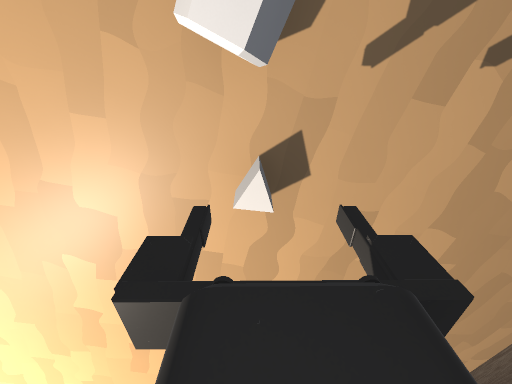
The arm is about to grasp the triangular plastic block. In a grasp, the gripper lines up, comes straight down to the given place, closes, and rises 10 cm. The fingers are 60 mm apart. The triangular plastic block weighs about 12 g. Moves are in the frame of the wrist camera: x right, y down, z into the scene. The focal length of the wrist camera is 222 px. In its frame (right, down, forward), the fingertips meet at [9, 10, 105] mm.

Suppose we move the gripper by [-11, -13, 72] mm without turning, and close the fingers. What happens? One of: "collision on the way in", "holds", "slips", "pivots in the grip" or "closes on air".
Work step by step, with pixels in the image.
Open fingertips: [215, 187] and [290, 187]
Their height above the table: 8 mm
Way in: clear.
The fingers overlap it by 19 mm from their tips.
Width at the pads: 26 mm
Once gripped, the pads press on it about 25° from head-on.
Weight: about 12 g
Center of mass: [255, 188], 2 mm horizontally from the middle of where it's gripped
The pads can hold that.
Answer: holds
